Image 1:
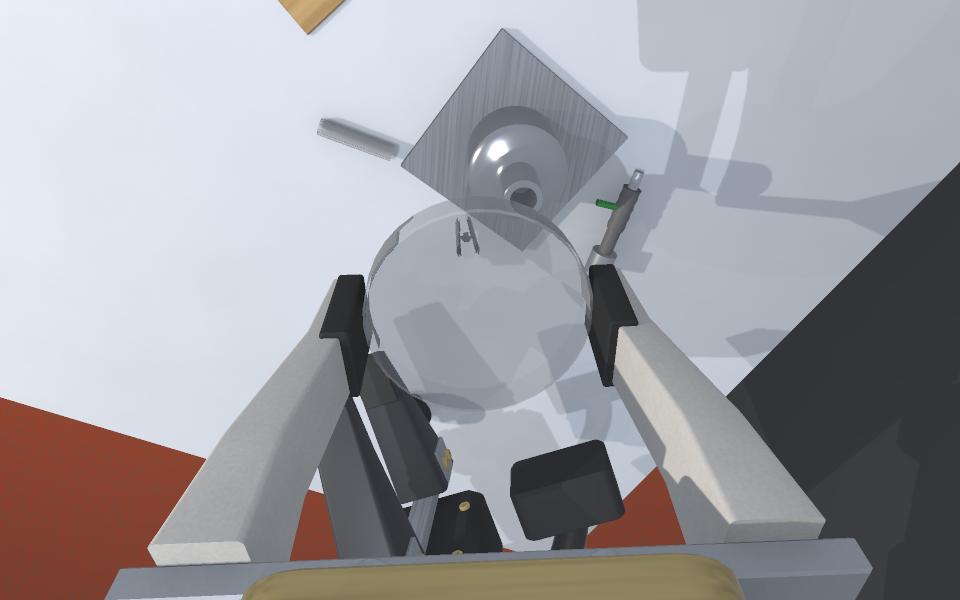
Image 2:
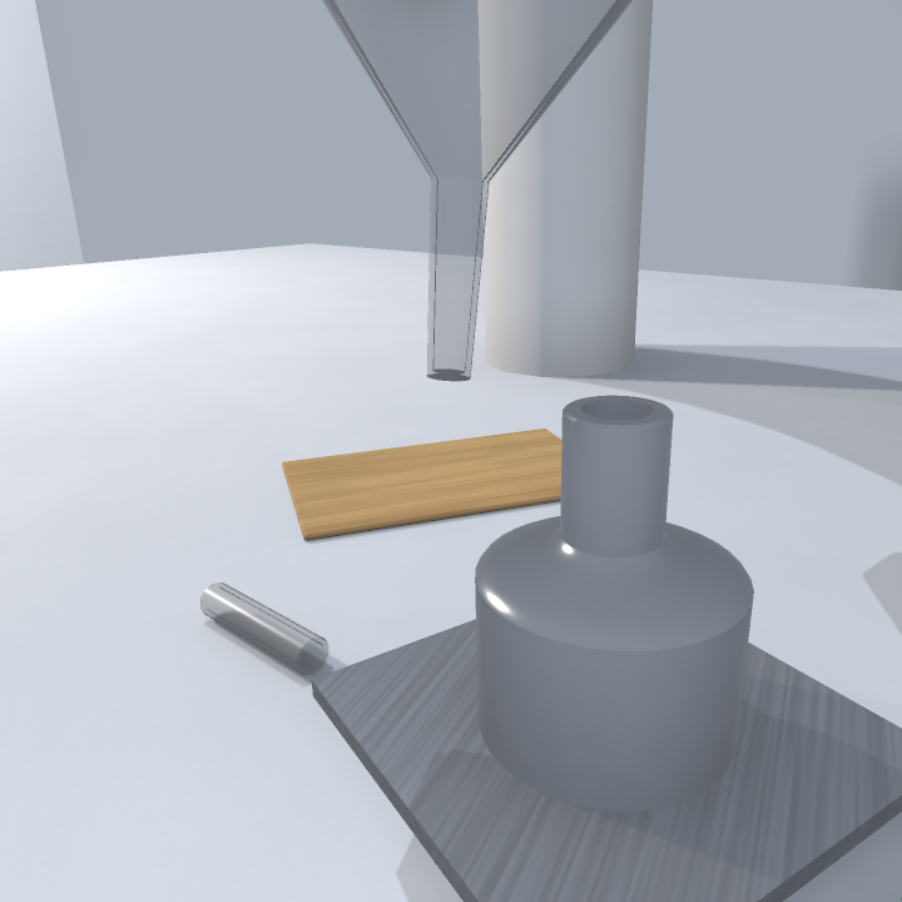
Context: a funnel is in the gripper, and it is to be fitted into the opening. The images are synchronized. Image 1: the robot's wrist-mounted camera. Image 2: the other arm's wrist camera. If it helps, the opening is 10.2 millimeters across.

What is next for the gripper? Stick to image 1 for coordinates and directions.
Tilt the funnel's rear end 3.9° to the left and 5.4° further from the camera, pivoting on its tip. Shift the funnel 23.1 mm to the right and 4.3 mm nearer to the camera. Then slide it straight in.
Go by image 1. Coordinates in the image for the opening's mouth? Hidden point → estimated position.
(523, 200)
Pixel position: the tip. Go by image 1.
(463, 223)
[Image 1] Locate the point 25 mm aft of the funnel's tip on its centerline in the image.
(467, 249)
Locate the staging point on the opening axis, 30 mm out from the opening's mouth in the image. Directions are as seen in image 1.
(531, 237)
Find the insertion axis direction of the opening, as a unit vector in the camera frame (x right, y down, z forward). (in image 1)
[-0.02, -0.55, 0.83]
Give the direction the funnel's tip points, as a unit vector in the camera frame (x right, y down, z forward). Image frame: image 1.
[-0.08, -0.46, 0.88]
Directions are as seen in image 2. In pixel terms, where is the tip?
(448, 377)
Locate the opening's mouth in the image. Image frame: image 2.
(617, 409)
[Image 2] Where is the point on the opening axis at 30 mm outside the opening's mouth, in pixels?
(627, 182)
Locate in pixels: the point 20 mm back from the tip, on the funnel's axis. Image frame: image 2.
(457, 228)
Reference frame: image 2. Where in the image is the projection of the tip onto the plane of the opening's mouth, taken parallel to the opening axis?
(449, 411)
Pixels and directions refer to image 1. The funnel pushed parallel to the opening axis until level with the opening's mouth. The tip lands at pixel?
(463, 217)
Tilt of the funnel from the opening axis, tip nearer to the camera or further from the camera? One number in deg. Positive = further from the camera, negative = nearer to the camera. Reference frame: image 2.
-4.8
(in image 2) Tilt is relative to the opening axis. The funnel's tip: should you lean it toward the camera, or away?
away
